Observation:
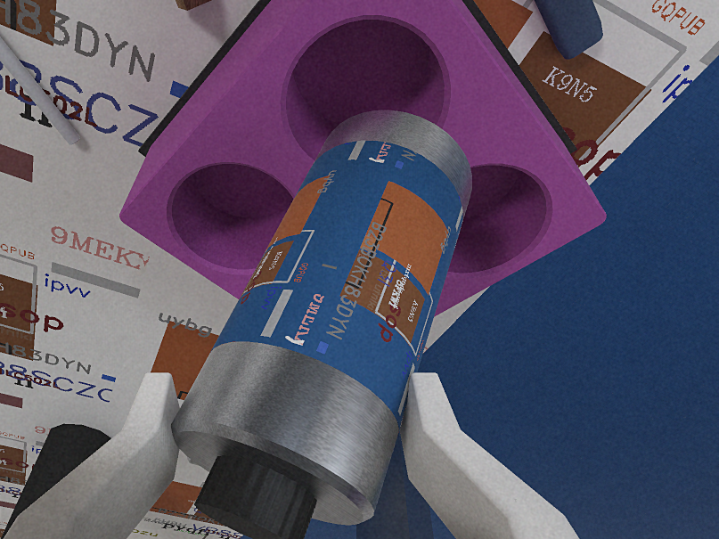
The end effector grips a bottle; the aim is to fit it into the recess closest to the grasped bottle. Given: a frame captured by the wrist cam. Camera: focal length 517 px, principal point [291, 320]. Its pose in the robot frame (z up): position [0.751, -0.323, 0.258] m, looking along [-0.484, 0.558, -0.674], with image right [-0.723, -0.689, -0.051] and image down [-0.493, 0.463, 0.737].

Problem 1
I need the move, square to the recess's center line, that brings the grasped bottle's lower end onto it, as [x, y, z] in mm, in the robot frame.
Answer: [15.4, -0.7, 0.0]
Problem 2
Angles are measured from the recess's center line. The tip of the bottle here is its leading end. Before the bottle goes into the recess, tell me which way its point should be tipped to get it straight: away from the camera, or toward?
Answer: Away
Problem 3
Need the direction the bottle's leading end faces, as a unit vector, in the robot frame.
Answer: [-0.11, -0.35, -0.93]
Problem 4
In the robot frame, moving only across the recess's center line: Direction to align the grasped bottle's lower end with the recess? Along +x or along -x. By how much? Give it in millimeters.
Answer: +x, 15 mm
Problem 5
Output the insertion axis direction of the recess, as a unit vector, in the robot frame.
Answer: [0.00, 0.00, -1.00]
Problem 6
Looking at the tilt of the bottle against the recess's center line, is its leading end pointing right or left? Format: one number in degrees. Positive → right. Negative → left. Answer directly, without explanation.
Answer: 21
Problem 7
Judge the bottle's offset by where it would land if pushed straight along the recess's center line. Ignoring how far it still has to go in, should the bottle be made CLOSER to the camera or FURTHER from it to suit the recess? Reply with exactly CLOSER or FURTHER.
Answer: CLOSER
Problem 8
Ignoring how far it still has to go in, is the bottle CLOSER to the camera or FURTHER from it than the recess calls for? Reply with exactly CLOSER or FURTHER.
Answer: FURTHER
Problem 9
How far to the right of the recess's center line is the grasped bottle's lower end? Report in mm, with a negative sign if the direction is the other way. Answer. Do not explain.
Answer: 8
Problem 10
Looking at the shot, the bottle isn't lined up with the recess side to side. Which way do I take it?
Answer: Left
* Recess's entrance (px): [364, 108]
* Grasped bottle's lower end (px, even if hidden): [394, 175]
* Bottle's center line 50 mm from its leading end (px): [349, 280]
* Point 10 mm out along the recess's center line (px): [365, 120]
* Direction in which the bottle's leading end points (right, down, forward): [0.37, -0.79, 0.48]
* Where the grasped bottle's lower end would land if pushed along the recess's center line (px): [388, 136]
